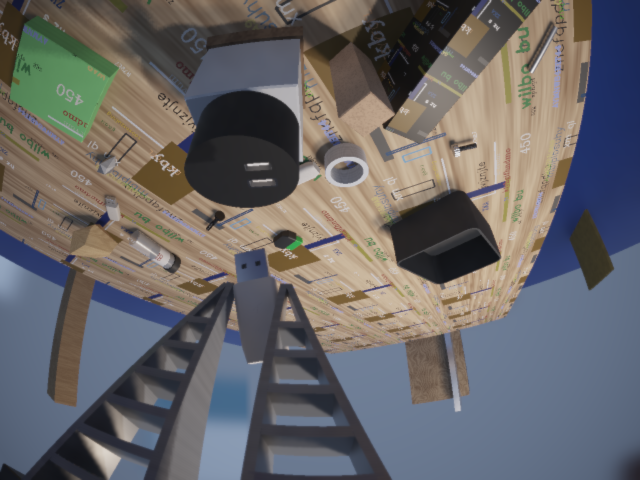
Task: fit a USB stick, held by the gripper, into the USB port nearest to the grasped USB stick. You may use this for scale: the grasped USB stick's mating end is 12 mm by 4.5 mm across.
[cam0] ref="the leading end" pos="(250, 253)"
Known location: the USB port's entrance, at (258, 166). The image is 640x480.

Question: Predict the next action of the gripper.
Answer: Swing the USB stick's tail end 10 deg to the left and 3 deg away from the viewer, pivoting on its leading end. Shift the USB stick 0.7 mm away from the viewer. Then push it straight in.
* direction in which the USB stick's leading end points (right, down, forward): [-0.23, -0.89, 0.40]
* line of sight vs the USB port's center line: 50 deg
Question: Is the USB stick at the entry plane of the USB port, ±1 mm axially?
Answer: no
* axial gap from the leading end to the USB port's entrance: 42.2 mm
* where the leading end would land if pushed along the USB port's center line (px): (257, 165)
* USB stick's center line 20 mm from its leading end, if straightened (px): (248, 305)
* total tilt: 10 deg
